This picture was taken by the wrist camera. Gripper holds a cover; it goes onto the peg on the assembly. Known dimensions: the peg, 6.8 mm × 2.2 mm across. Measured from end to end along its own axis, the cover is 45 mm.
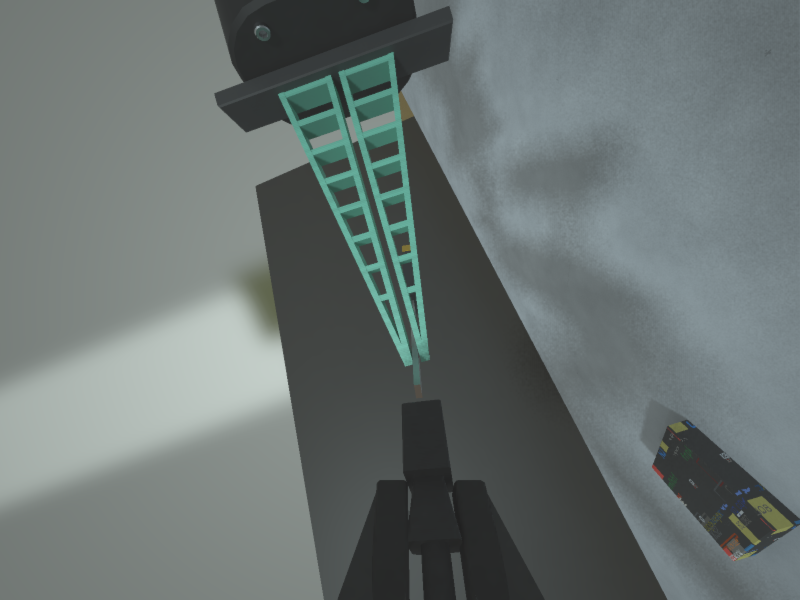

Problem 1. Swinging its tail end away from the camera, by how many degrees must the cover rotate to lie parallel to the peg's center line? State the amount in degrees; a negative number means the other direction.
-5
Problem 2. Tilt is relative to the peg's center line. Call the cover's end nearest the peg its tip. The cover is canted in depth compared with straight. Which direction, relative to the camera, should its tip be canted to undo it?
Away from the camera
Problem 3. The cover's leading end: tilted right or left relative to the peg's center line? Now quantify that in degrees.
0°
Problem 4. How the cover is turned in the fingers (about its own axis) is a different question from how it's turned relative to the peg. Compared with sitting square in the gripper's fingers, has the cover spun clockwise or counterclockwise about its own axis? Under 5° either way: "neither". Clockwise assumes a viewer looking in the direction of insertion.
counterclockwise
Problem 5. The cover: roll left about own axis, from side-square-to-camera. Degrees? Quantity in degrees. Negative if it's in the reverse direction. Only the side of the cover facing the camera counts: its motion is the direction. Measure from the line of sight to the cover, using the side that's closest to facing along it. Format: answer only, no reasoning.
+4
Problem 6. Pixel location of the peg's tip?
(418, 391)
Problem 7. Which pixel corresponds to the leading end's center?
(423, 415)
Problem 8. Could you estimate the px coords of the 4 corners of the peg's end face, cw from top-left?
(413, 385), (420, 384), (422, 397), (416, 398)
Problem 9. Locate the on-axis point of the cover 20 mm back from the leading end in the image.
(430, 491)
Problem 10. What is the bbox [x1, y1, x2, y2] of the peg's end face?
[413, 384, 422, 398]
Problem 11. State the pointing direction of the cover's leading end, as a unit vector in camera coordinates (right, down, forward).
[-0.02, -0.61, 0.79]
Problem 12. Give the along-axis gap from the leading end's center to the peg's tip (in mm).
9.9
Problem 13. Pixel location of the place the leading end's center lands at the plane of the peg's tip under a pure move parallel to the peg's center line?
(421, 389)
